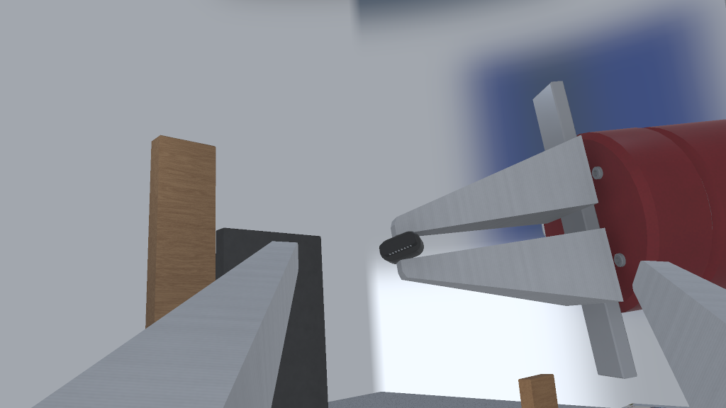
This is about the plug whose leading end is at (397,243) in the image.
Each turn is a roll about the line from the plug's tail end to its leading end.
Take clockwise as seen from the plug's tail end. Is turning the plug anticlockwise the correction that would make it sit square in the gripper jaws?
Yes

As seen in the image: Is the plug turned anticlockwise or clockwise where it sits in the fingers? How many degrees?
12.5 deg anticlockwise
